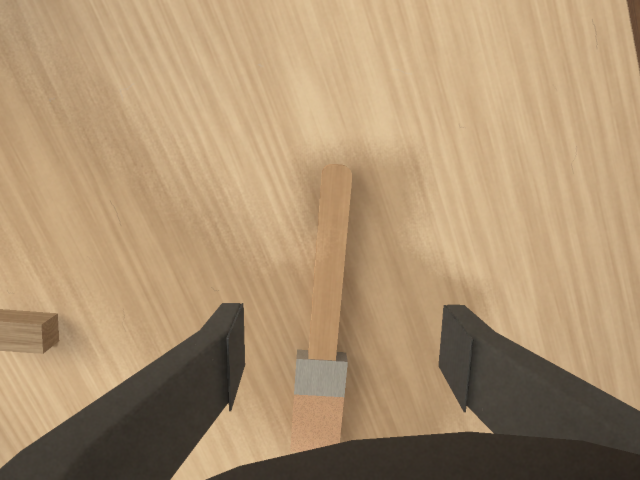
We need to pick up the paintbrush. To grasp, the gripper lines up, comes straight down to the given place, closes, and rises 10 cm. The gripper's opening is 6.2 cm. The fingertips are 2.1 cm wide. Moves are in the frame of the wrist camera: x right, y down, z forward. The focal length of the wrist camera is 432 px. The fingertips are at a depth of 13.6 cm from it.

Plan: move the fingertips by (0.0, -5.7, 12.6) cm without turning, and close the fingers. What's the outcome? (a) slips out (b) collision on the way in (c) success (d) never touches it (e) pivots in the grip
c

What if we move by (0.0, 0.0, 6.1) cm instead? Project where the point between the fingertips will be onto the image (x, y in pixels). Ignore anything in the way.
(335, 305)

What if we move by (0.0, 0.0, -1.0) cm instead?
(344, 342)
